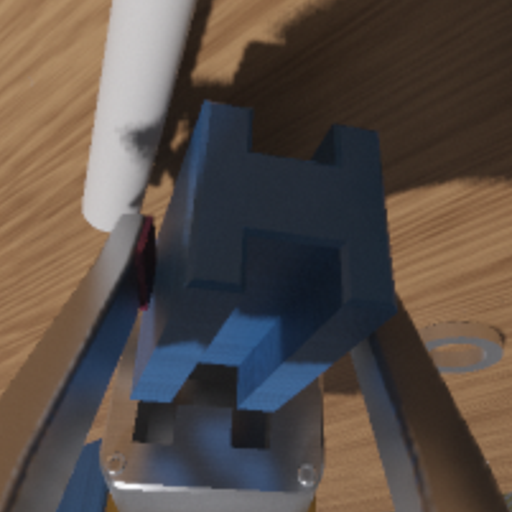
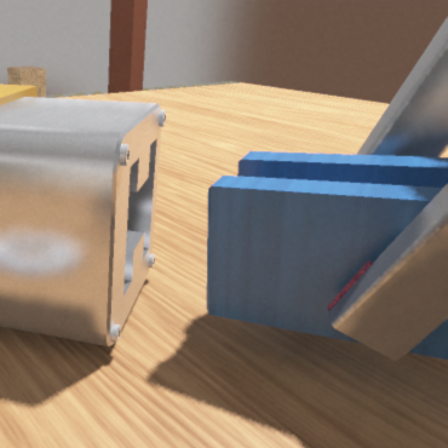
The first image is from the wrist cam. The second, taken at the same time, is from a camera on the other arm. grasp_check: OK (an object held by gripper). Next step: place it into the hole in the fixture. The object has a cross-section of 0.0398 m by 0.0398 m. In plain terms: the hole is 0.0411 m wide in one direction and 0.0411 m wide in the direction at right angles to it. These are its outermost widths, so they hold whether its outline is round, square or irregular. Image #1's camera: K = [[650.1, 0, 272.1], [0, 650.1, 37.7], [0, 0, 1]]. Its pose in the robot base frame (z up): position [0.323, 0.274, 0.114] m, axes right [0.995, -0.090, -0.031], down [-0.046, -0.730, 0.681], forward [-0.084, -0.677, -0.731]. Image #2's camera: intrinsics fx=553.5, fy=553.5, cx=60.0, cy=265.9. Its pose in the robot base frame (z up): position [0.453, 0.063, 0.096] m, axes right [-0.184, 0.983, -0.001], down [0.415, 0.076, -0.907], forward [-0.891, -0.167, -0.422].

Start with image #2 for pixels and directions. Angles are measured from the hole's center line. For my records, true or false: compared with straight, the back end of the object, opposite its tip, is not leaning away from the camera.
True
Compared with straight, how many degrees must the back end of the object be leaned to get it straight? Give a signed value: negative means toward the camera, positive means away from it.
+13°
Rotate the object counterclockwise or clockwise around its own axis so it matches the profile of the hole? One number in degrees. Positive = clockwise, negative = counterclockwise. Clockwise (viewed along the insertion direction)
2
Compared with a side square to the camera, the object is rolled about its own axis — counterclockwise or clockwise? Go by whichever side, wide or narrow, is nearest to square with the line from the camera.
Counterclockwise
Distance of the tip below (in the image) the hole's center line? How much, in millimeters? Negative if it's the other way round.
2
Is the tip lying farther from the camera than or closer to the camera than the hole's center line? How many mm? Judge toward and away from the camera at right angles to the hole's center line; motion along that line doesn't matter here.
Farther, 1 mm
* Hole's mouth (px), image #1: (208, 372)
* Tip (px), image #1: (208, 330)
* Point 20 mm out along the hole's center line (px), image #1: (207, 347)
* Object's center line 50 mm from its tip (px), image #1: (251, 264)
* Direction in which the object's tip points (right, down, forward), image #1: [-0.27, 0.64, 0.72]
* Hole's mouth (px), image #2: (141, 213)
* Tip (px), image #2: (226, 229)
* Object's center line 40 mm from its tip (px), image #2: (371, 244)
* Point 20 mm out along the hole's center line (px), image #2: (203, 220)
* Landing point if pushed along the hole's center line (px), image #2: (140, 219)
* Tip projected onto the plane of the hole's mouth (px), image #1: (208, 366)
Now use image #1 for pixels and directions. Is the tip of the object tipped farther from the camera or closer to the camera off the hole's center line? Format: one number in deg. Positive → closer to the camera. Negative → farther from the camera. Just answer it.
-7
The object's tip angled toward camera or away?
away
